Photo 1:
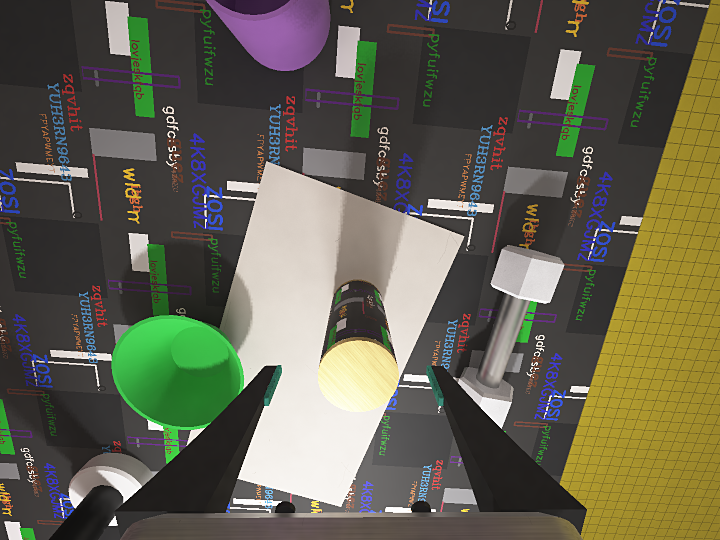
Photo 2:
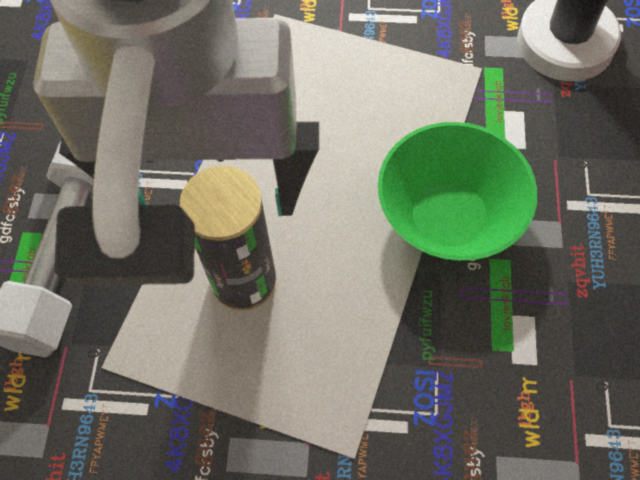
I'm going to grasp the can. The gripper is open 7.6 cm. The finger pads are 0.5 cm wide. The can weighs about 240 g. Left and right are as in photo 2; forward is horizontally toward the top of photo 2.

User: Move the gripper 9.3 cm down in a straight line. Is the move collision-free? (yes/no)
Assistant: yes
